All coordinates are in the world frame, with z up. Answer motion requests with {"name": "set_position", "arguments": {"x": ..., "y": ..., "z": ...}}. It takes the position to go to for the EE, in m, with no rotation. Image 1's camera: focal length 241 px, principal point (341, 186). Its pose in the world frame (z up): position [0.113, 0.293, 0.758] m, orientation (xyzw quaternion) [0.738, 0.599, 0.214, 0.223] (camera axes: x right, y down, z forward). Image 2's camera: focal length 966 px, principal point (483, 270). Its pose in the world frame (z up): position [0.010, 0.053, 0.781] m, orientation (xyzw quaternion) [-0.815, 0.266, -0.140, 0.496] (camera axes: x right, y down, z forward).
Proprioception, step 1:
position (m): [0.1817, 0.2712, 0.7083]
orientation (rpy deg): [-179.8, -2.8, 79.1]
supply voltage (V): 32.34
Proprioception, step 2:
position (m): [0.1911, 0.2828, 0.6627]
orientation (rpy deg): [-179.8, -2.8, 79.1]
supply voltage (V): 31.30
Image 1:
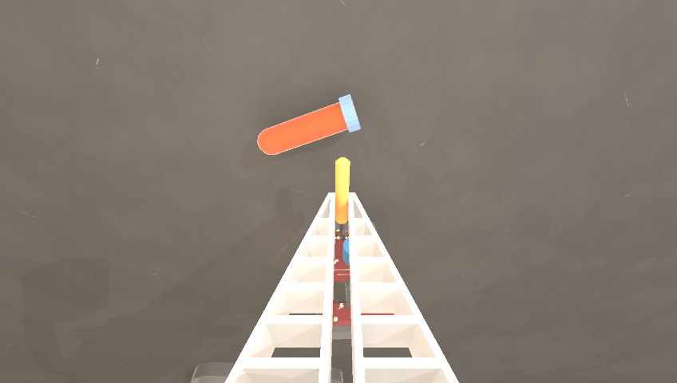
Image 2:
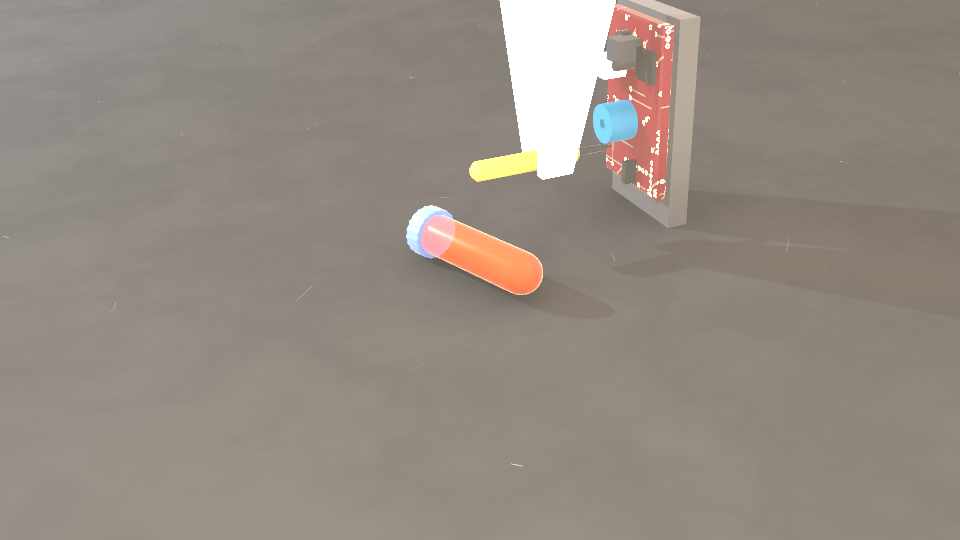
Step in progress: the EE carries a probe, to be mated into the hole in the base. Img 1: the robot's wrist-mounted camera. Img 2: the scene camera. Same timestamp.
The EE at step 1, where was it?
[0.1817, 0.2712, 0.7083]

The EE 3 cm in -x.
{"name": "set_position", "arguments": {"x": 0.1611, "y": 0.2828, "z": 0.6627}}
